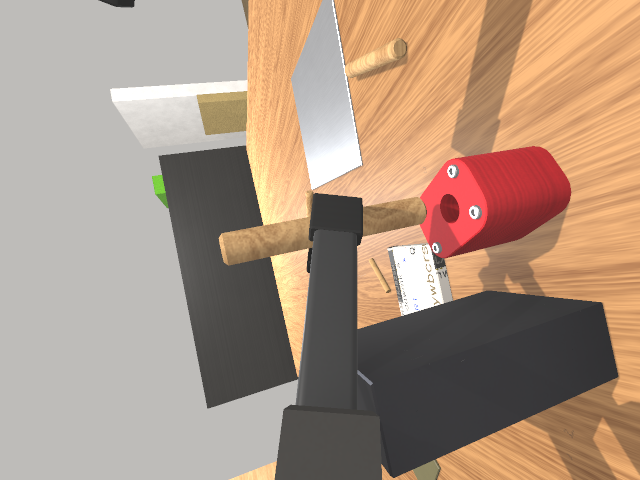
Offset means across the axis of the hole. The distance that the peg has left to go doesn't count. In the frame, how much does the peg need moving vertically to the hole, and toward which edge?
1.6 mm, toward the bottom edge

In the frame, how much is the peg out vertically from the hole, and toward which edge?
1.6 mm, toward the top edge

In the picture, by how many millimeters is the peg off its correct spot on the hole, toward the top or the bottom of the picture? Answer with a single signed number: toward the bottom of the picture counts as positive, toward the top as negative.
-1.6 mm

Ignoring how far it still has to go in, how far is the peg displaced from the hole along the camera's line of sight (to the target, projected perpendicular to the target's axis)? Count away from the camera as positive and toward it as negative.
+4.1 mm
